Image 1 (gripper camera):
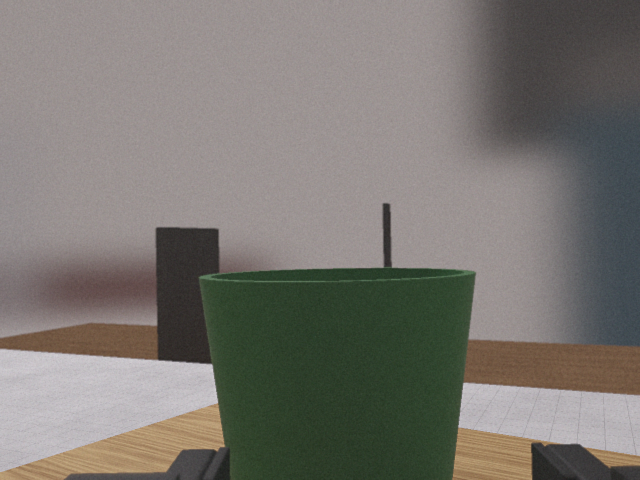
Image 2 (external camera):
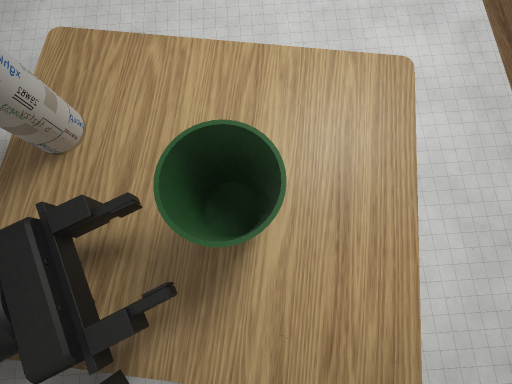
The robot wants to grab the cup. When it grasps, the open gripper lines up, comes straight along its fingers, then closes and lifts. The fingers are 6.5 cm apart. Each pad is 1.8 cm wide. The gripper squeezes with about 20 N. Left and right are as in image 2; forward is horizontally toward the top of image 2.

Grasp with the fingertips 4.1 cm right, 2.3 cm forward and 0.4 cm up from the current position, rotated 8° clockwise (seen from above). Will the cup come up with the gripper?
No.
